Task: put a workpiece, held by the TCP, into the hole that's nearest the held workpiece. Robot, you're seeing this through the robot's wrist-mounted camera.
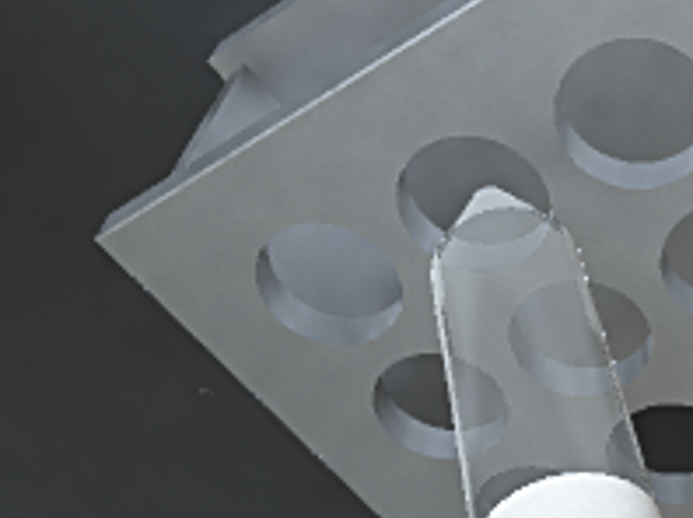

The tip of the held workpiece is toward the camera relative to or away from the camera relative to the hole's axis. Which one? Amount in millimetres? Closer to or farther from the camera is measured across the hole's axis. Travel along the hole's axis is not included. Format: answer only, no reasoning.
6 mm toward
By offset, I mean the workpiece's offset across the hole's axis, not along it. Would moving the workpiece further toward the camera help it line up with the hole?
No
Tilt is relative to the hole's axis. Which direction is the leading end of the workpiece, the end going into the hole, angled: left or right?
left
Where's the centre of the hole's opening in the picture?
(473, 206)
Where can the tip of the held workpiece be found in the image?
(490, 202)
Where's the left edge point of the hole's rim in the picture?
(397, 183)
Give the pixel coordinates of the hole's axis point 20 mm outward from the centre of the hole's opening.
(449, 295)
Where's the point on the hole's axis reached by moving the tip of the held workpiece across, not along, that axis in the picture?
(465, 237)
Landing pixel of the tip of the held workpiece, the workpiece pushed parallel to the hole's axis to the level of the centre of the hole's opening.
(497, 172)
